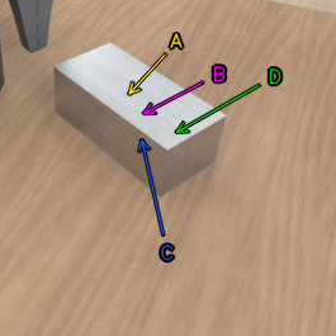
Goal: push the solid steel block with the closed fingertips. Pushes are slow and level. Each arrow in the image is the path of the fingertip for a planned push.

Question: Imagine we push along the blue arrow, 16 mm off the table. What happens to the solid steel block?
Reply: It slides, and turns counterclockwise by about 10° (seen from above).
